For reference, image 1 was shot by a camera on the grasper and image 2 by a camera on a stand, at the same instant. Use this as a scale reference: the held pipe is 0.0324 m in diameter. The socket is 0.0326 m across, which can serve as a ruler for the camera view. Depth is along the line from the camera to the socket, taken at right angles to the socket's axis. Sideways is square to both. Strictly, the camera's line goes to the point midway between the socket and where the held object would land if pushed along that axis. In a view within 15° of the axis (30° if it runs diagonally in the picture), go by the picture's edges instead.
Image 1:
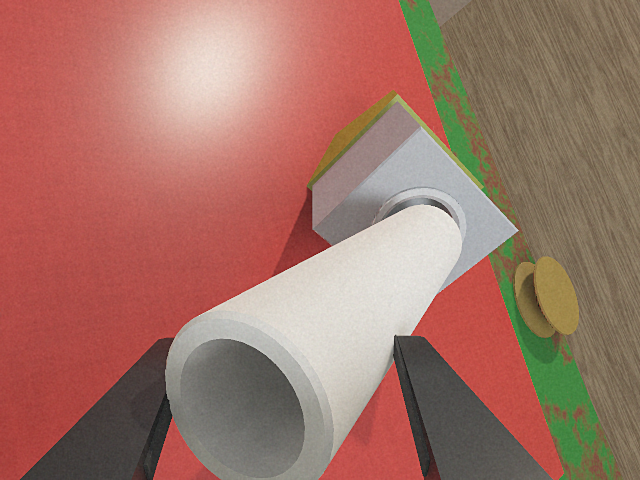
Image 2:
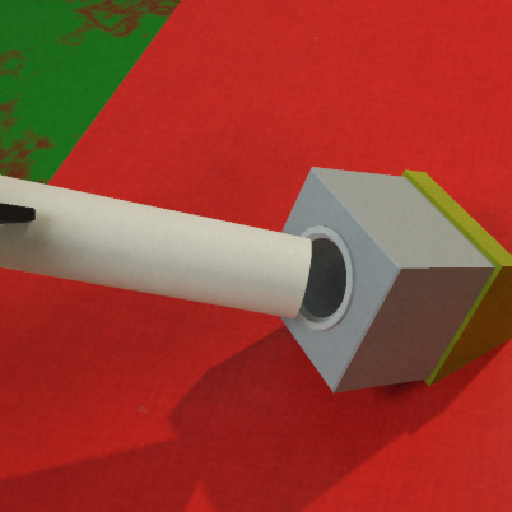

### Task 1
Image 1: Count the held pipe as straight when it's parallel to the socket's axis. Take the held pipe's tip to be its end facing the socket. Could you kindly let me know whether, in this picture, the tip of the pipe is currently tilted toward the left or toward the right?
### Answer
The tip is tilted toward the right.
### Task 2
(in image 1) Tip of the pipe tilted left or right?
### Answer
Right
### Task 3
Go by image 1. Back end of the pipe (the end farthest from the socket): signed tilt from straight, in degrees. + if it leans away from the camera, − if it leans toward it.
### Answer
-26°
